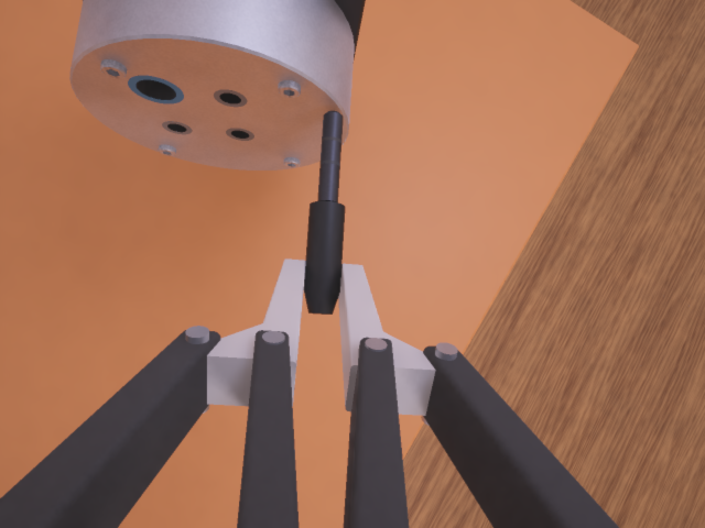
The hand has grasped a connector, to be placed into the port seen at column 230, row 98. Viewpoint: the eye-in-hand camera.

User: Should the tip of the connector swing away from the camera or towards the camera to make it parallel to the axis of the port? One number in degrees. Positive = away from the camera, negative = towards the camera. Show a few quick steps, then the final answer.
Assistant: Tip at (333, 113)
50 mm back along its center line: (323, 270)
If it were straight, that would be at (322, 269)
The difference has a component of 1.5 px away from the camera
At about 0.67 px/mm, that's 1.5 / 0.67 = 2.2 mm
Its tail end leans asin(2.2 / 50) = 3° that way, so its tip points towards the camera
Answer: 3
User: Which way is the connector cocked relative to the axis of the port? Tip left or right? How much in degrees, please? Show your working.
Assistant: Tip at (333, 113)
50 mm back along its center line: (323, 270)
If it were straight, that would be at (322, 269)
The difference has a component of 1.7 px right
At about 3.32 px/mm, that's 1.7 / 3.32 = 0.5 mm
Its tail end leans asin(0.5 / 50) = 1° that way, so its tip points left
Answer: 1° left
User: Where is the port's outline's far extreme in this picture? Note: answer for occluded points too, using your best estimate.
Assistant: (231, 103)
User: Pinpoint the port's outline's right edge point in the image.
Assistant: (241, 100)
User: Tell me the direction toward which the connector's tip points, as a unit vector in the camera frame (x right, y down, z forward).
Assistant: [0.06, -0.99, 0.14]
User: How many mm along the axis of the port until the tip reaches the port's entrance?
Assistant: 1.9 mm
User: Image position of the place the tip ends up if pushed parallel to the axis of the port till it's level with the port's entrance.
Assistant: (333, 108)
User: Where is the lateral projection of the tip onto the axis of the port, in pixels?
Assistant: (229, 104)
